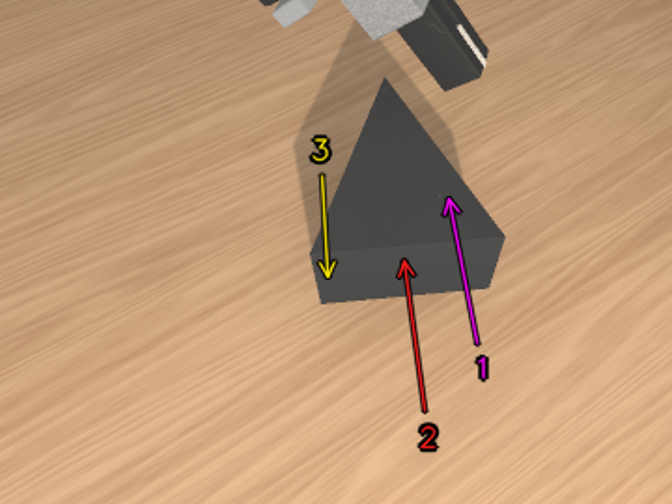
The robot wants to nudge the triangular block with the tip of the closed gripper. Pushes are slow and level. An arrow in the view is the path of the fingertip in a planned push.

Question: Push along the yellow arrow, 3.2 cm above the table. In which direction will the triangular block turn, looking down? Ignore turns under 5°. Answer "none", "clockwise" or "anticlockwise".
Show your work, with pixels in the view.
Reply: The push goes from (322, 175) to (327, 276).
In the view, it goes mostly down.
The center of mass is at (398, 211). Projected to the push's height, it's at (399, 191).
The push's line passes left of the center of mass.
Pushing down, left of the center of mass, turns it counterclockwise.
Answer: anticlockwise
